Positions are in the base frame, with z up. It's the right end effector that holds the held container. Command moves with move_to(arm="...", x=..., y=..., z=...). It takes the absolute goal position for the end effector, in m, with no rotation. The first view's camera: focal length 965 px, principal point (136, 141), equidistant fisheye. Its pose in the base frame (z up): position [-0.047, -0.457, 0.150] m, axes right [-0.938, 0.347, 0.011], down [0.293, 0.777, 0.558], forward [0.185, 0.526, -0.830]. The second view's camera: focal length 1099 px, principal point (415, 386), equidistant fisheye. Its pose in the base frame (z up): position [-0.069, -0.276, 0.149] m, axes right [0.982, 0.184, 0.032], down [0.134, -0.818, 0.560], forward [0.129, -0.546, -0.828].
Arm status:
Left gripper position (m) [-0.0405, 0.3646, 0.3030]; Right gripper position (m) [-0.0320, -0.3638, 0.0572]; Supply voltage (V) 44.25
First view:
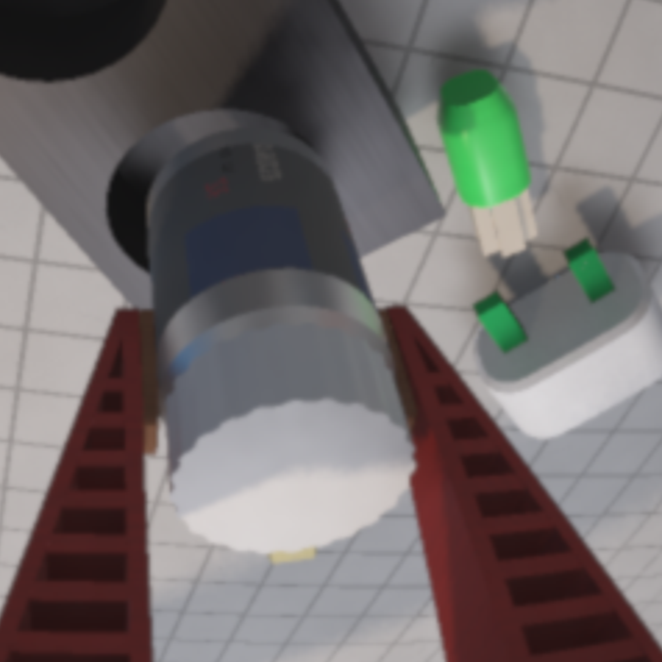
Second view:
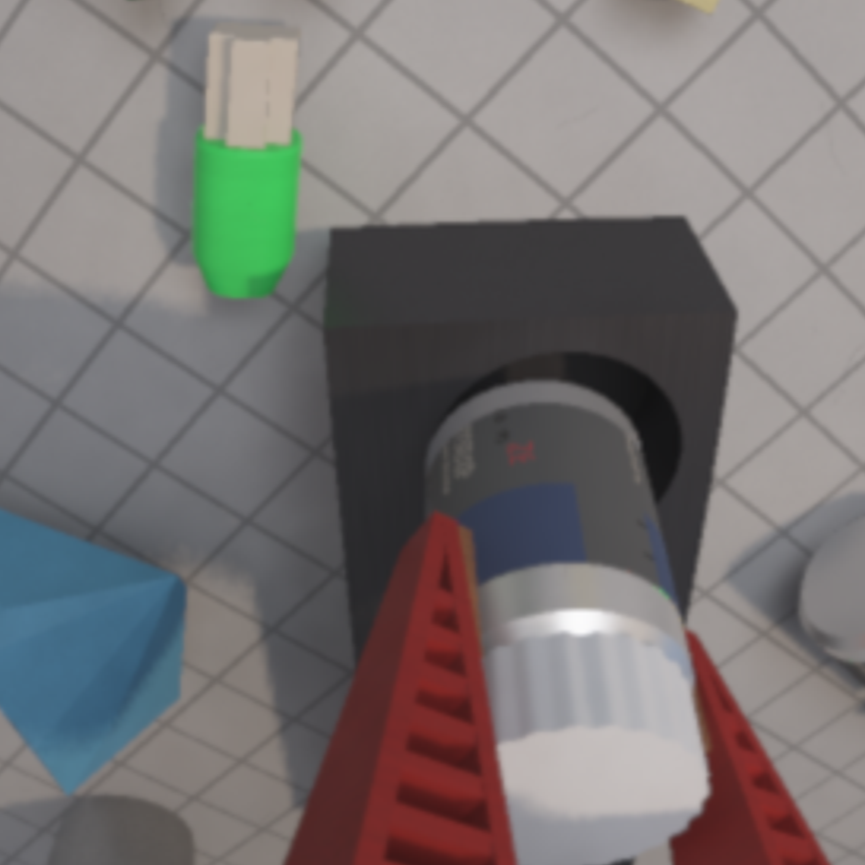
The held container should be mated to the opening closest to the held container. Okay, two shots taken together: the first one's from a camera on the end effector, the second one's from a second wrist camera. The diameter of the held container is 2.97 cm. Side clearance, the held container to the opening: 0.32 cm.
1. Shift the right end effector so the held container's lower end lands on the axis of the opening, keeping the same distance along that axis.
move_to(arm="right", x=-0.0283, y=-0.3638, z=0.0572)
